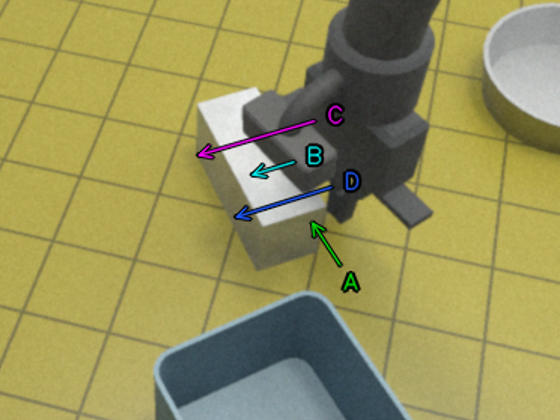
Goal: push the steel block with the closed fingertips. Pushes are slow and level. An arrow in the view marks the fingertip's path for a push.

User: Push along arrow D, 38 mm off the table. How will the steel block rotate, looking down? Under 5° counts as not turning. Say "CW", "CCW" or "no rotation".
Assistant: CW

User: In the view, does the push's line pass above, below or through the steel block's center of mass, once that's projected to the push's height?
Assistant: Below it

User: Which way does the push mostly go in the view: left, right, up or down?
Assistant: left

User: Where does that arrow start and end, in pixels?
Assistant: From (331, 187) to (236, 216)
